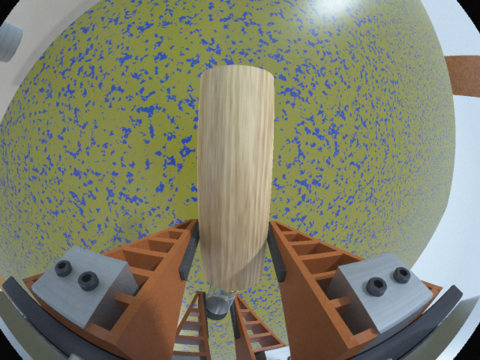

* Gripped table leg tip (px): (232, 287)
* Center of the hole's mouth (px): (223, 289)
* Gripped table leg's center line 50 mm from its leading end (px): (234, 192)
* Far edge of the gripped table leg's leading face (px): (234, 282)
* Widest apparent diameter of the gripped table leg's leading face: 16 px
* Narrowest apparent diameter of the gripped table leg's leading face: 11 px
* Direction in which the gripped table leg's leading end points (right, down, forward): [-0.03, 0.96, 0.26]
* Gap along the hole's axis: 9.8 mm
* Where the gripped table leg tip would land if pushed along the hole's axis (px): (227, 299)
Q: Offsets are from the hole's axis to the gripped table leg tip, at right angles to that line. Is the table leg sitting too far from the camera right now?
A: No
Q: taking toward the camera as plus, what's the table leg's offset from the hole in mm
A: +5.8 mm
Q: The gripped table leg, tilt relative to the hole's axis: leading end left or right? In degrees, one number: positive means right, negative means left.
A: 13
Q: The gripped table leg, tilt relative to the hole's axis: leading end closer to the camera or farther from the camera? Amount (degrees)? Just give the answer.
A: Farther, 7°
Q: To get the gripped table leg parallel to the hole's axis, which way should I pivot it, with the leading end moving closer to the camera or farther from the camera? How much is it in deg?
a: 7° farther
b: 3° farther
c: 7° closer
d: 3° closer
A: c
